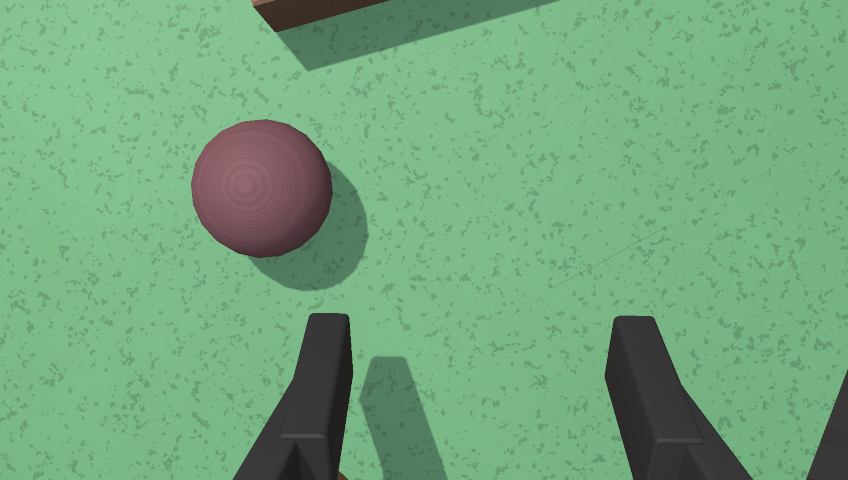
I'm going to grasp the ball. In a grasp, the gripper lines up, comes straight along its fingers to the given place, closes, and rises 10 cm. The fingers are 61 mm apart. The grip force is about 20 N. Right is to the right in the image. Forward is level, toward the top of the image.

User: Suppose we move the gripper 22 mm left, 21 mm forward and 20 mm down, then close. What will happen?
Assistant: A finger hits the ball on the way in.

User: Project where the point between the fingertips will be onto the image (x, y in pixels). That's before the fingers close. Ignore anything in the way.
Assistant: (391, 253)
